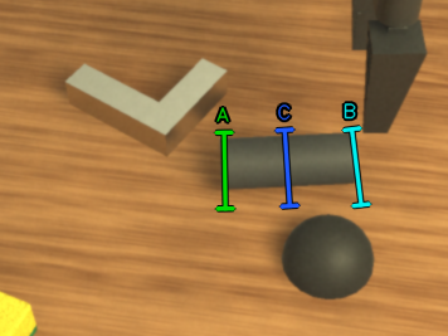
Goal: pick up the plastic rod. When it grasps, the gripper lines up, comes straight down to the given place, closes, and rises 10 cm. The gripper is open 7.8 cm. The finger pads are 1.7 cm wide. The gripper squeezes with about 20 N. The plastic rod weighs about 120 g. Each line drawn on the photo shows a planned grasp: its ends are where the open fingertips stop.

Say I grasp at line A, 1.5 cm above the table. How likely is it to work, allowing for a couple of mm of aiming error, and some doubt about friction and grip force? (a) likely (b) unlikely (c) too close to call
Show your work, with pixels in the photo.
Open fingertips: (224, 132) and (225, 208)
Way in: clear.
The fingers overlap it by 2.6 cm from their tips.
Width at the pads: 4.0 cm
Once gripped, the pads press on it head-on.
Weight: about 120 g
Center of mass: (286, 161), 4.9 cm horizontally from the middle of where it's gripped
The pads can hold that.
Answer: a
